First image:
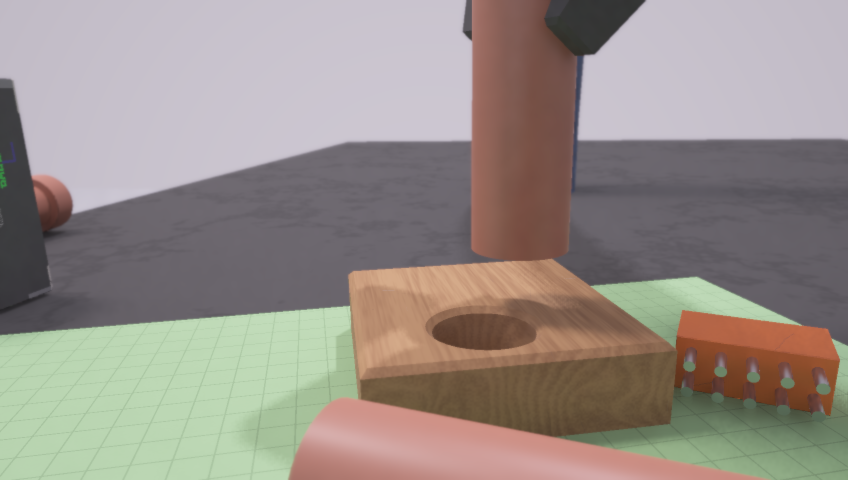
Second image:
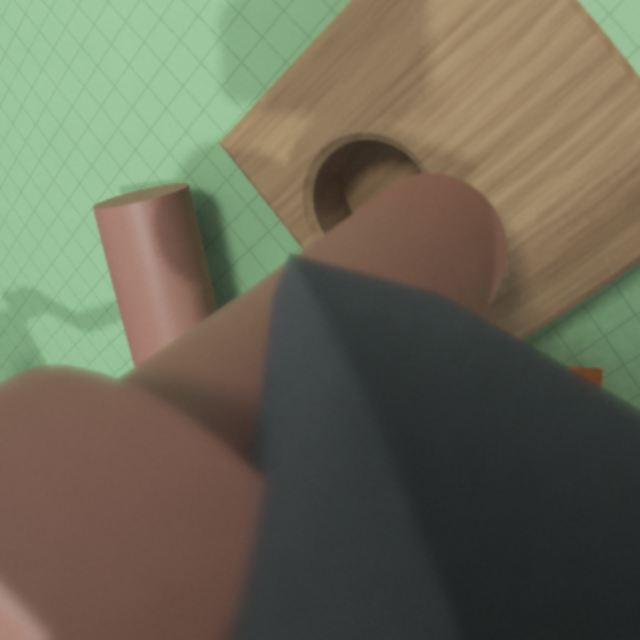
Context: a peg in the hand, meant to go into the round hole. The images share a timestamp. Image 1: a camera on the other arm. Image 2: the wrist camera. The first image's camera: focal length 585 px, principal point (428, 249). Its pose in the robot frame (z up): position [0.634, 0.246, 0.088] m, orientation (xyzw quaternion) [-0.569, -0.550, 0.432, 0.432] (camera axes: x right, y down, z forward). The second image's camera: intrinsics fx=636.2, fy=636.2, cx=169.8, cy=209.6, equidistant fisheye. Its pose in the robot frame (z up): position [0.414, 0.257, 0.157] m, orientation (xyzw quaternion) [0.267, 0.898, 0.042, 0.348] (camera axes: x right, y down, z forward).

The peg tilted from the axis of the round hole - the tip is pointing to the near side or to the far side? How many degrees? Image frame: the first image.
0°

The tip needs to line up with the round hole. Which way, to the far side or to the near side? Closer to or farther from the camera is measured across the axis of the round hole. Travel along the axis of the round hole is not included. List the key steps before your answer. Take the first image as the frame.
The first image: tip at (519, 247), round hole at (483, 325)
The second image: tip at (433, 248), round hole at (367, 205)
Let g be the gap along the axis, d the offset away from the first image's camera, and s the offset to the right in the first image
s ≈ 10.1 mm
In the first image it looks 23.9 mm out along the axis: 0.93 g + 0.37 d - 0.01 s = 23.9
In the second image it looks -5.6 mm out along the axis: 0.43 g - 0.88 d + 0.22 s = -5.6
Solving: g = 18.6 mm, d = 18.0 mm
Answer: Near side

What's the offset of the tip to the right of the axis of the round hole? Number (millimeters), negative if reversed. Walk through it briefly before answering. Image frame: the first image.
Tip at (519, 247), round hole at (483, 325)
Gap along the axis ≈ 18.6 mm
Pushed straight in, it lands at (518, 305)
Its miss has a component of 33.8 px right
Scale that way ≈ 3.34 px/mm
Offset = 33.8 / 3.34 = 10.1 mm
Answer: 10.1
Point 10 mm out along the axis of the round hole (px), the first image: (484, 292)
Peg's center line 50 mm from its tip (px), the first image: (523, 78)
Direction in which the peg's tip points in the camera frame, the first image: [0.02, 0.97, 0.25]
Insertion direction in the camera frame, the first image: [0.02, 0.97, 0.25]
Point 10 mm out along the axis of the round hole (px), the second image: (352, 217)
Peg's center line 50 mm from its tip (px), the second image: (331, 370)
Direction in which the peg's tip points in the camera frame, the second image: [0.60, -0.26, 0.75]
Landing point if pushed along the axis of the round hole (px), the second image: (454, 221)

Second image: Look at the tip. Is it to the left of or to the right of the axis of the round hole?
Right

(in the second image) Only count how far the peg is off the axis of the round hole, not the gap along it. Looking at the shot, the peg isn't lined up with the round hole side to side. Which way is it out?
Right
